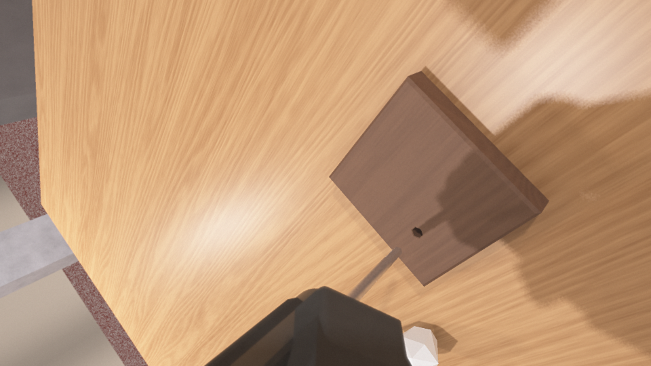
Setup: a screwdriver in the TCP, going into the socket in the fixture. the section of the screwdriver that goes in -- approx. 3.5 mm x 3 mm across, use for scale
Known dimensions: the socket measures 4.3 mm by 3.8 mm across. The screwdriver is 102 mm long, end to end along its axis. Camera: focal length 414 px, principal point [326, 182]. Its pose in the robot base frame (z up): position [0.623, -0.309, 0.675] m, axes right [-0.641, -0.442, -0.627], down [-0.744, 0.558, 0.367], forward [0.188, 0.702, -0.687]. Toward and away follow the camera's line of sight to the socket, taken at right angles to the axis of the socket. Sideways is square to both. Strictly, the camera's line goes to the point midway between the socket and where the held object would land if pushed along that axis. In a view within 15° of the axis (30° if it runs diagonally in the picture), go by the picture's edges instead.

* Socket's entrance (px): [417, 232]
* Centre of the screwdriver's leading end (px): [397, 251]
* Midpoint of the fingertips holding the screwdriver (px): [303, 349]
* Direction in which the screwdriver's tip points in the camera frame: [0.48, -0.21, 0.85]
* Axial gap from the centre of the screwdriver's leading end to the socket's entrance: 12.5 mm
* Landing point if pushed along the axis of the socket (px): [415, 234]
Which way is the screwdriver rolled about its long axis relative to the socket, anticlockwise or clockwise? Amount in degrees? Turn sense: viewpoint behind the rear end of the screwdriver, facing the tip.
Unclear from this view: somewhere between 28° clockwise and 5° anticlockwise. A closer look or another angle would help.
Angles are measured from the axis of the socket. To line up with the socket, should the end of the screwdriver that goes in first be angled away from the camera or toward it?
toward
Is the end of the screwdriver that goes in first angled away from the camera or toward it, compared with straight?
away
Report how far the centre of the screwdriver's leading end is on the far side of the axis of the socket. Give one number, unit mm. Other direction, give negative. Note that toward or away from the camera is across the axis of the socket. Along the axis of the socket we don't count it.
1.2
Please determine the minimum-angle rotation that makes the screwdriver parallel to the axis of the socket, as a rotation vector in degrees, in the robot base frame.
[-16, 0, 0]
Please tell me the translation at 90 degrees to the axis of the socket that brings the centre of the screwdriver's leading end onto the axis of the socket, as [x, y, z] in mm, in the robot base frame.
[0.1, -1.2, 0.0]
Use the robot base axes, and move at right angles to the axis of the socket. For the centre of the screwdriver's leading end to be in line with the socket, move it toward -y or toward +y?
-y
